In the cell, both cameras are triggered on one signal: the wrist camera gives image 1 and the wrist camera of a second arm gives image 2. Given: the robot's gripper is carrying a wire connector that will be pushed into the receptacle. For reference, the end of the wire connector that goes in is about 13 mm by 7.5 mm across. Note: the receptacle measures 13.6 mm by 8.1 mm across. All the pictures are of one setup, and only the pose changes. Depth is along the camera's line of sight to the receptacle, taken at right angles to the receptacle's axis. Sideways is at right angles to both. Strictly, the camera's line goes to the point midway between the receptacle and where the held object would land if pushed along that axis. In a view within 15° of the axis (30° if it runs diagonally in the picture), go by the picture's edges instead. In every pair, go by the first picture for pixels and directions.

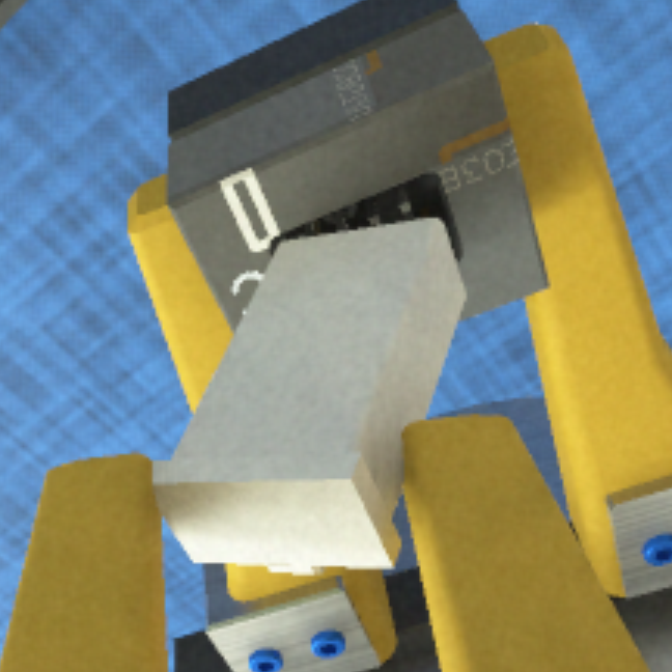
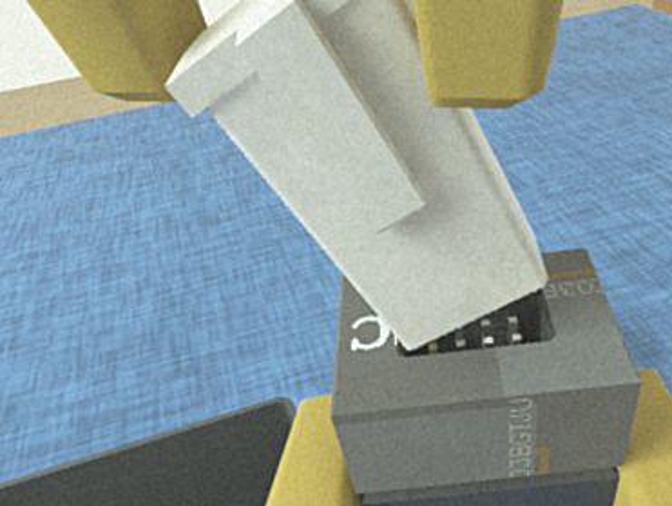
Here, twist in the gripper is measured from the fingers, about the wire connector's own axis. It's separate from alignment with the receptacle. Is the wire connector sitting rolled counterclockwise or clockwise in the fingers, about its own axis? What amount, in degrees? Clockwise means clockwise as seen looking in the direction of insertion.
20 deg counterclockwise

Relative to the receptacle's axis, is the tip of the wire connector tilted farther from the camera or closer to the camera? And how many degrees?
3 deg closer

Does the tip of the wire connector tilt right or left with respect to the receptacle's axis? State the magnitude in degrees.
24 deg right

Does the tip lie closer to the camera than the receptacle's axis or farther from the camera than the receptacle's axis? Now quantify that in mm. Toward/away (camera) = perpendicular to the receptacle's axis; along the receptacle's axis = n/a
0.0 mm
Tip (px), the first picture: (371, 269)
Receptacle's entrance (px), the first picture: (366, 250)
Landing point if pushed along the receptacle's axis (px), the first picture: (366, 250)
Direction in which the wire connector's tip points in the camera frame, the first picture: [0.34, -0.77, 0.53]

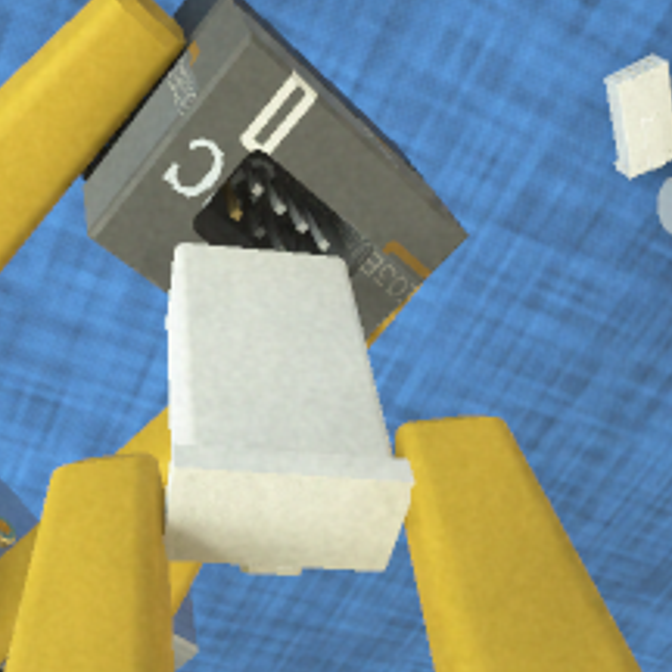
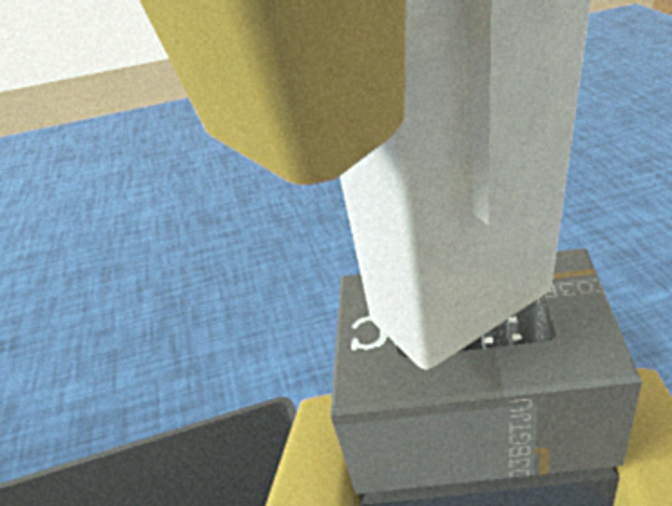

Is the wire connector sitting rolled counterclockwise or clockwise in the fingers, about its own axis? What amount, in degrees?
14 deg clockwise

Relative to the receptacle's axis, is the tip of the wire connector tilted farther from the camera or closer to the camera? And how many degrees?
5 deg closer

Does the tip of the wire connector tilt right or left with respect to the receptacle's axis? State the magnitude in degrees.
7 deg right

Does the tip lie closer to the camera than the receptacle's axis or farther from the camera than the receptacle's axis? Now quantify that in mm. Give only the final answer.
0.8 mm farther
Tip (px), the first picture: (254, 290)
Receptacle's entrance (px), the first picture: (284, 238)
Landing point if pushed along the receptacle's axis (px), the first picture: (245, 265)
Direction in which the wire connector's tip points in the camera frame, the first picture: [-0.05, -0.73, 0.68]
